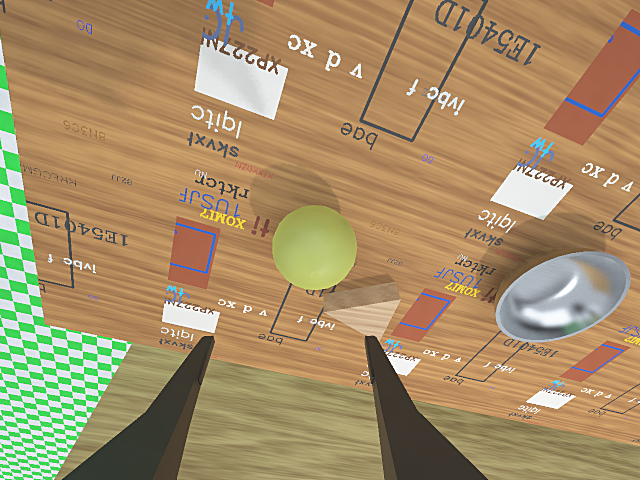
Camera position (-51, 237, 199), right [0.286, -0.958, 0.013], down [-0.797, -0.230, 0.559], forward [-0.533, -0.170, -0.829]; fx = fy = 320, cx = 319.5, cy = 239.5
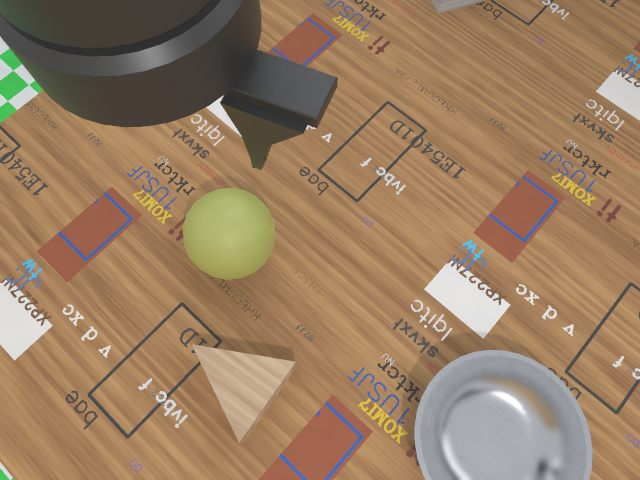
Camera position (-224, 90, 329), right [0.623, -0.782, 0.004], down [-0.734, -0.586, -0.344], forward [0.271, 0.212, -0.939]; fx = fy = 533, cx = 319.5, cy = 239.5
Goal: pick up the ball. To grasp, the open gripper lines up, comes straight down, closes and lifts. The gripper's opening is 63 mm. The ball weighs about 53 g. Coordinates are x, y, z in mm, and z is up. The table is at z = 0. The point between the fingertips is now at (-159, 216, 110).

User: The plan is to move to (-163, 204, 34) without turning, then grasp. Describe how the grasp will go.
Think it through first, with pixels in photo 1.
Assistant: Open fingertips: (265, 247) and (365, 247)
Their height above the table: 34 mm
Way in: clear.
The fingers overlap it by 22 mm from their tips.
Width at the pads: 52 mm
Once gripped, the pads press on it about 15° from head-on.
Weight: about 53 g
Center of mass: (314, 247), 4 mm horizontally from the middle of where it's gripped
The pads can hold that.
Answer: It's held firmly, and lifts cleanly.
